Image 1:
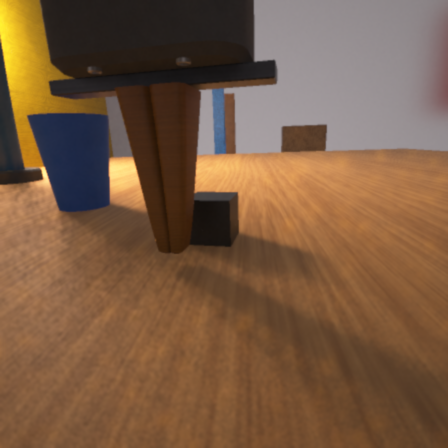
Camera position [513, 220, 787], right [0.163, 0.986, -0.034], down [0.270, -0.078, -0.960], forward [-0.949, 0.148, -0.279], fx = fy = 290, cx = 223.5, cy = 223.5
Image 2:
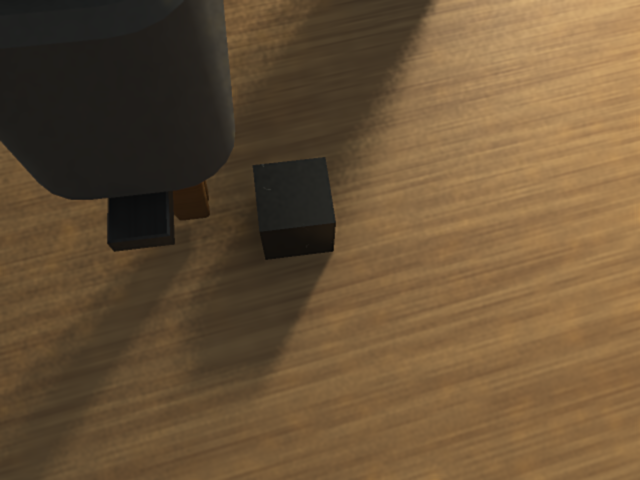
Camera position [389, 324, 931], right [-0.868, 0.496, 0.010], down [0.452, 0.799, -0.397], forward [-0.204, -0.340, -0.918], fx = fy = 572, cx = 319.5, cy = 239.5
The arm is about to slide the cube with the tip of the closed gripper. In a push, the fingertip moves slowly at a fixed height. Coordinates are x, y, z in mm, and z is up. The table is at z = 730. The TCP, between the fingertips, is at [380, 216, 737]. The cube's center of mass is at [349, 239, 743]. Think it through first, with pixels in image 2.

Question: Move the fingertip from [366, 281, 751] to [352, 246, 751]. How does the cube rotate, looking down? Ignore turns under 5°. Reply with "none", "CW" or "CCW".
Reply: Center of mass: [294, 209]
Path: [310, 324] to [296, 219]
The line of the push goes through the center of mass.
That leaves almost no lever to turn it.
Answer: none
